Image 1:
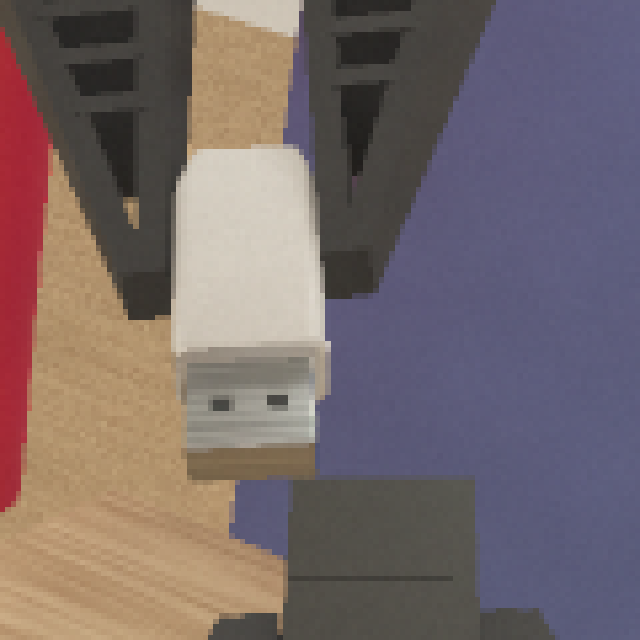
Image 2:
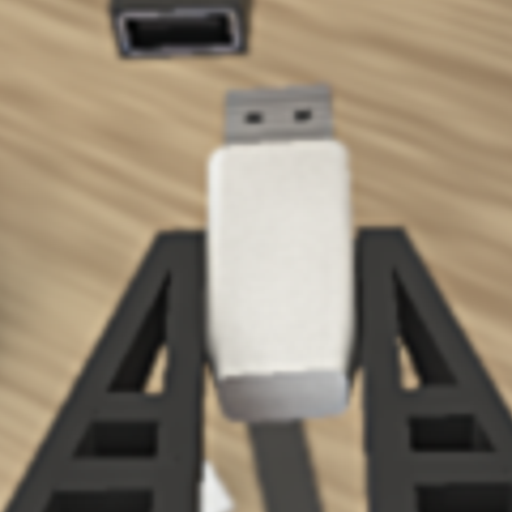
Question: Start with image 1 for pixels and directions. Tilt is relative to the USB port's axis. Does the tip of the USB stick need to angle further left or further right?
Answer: Further left

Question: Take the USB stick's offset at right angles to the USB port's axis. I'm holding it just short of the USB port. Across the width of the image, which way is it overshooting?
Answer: To the left.

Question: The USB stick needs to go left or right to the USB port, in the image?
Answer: Right

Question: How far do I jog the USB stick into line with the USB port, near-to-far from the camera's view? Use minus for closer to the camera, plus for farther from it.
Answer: -3 mm

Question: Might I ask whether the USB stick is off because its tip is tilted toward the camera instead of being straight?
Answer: No
